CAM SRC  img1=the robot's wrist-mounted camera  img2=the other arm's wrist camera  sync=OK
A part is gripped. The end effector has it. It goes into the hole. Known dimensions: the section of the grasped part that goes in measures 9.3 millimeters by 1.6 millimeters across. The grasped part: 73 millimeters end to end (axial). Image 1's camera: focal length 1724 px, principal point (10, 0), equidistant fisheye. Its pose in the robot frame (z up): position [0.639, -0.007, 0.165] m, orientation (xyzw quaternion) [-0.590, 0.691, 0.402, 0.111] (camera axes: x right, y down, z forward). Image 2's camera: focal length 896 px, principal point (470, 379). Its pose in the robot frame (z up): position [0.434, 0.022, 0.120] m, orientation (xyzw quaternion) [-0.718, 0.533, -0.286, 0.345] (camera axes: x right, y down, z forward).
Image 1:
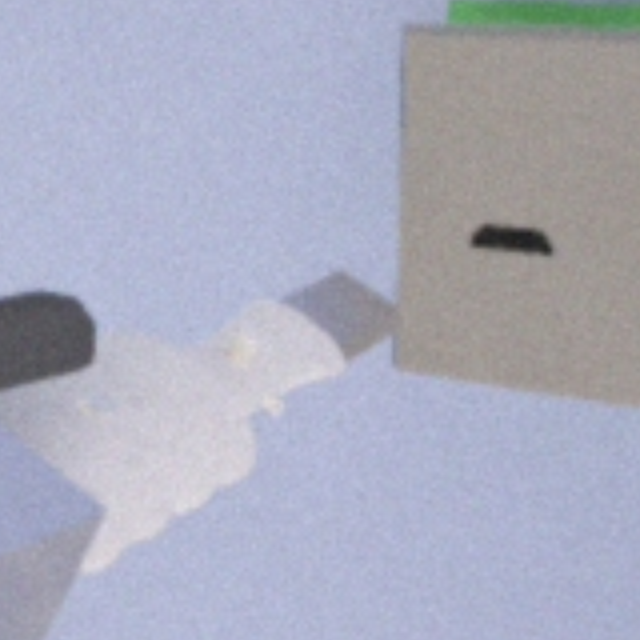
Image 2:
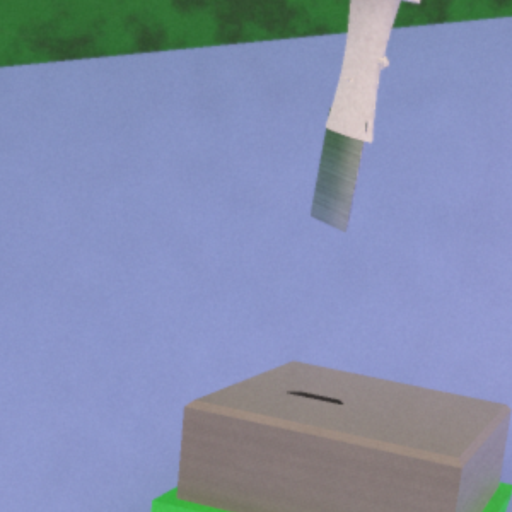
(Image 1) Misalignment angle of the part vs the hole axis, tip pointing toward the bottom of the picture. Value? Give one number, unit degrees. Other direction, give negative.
-7

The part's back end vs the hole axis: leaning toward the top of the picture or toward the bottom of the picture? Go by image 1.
Down

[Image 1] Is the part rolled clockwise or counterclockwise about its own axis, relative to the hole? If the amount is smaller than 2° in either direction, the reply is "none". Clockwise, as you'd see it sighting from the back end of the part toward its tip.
Clockwise

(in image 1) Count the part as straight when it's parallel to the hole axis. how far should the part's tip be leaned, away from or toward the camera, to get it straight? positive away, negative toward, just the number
-4°

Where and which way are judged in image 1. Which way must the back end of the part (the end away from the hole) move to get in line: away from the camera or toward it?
Away from the camera

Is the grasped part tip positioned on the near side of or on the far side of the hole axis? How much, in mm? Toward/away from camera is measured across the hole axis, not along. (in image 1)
1 mm to the far side
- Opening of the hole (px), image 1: (511, 239)
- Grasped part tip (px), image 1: (366, 294)
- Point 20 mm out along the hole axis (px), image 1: (419, 264)
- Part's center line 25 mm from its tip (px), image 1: (235, 369)
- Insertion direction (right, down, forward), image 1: [0.69, -0.01, 0.73]
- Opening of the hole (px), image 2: (316, 397)
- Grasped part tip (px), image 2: (331, 224)
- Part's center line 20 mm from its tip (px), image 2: (355, 98)
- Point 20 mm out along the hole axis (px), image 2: (330, 281)
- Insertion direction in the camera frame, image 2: [-0.15, 0.96, 0.22]
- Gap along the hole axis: 29 mm
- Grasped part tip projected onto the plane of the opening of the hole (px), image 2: (311, 398)
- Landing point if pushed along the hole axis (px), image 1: (507, 253)
